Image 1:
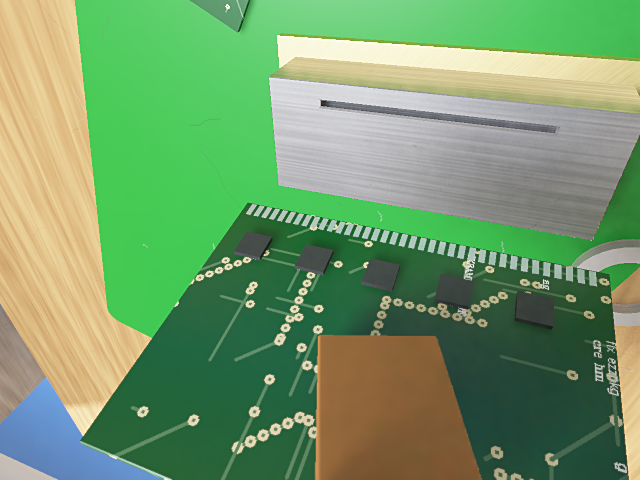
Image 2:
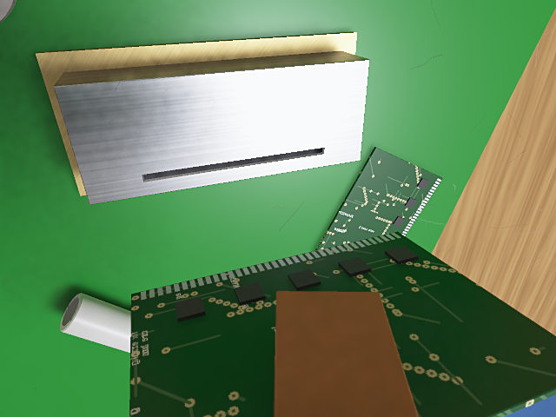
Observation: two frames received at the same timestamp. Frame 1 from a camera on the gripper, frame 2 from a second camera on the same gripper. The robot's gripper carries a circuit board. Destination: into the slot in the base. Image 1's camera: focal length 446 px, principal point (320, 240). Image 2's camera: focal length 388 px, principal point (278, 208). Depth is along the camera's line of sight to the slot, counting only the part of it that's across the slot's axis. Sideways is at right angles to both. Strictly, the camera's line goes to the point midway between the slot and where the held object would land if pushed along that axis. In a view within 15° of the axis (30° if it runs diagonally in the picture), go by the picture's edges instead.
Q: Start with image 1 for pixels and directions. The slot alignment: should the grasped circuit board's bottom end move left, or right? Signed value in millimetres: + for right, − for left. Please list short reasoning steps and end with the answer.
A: Leading end at (407, 236), slot at (429, 116)
Gap along the axis ≈ 67.5 mm
Pushed straight in, it lands at (448, 116)
Its miss has a component of 17.6 px right
Scale that way ≈ 3.07 px/mm
Offset = 17.6 / 3.07 = 5.7 mm
Answer: -5.7
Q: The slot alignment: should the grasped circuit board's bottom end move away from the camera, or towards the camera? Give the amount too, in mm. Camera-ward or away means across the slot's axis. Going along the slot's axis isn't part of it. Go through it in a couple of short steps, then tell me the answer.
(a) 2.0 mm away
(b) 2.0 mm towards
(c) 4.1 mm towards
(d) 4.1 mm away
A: Image 1: leading end at (407, 236), slot at (429, 116)
Image 2: leading end at (277, 261), slot at (239, 163)
Let g be the gap along the axis, d the offset away from image 1's camera, and s the offset to the right in image 1
s ≈ 5.7 mm
In image 1 it looks 24.4 mm out along the axis: 0.39 g + 0.92 d - 0.04 s = 24.4
In image 2 it looks 28.2 mm out along the axis: 0.44 g - 0.71 d - 0.55 s = 28.2
Solving: g = 67.9 mm, d = -2.0 mm
Answer: a
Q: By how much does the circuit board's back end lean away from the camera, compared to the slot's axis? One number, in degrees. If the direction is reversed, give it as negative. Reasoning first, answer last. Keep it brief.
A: If it were straight, the circuit board would be seen about 38° from end-on
It's seen about 46° from end-on
Its back end leans 46 - 38 = 8° away from the camera, so its leading end points towards the camera
Answer: +8
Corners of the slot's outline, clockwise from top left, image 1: (323, 101), (552, 127), (550, 133), (323, 107)
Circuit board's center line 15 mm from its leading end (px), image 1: (390, 288)
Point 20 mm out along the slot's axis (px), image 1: (418, 142)
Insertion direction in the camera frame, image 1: [0.34, -0.58, 0.74]
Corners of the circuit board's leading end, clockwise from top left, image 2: (138, 291), (392, 232), (392, 237), (139, 297)
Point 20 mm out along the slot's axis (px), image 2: (252, 183)
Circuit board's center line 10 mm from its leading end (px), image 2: (290, 280)
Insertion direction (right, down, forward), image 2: [-0.32, -0.47, 0.82]
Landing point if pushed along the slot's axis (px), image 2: (225, 167)
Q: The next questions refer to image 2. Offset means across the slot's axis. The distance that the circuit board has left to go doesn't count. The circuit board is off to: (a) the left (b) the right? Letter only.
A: a
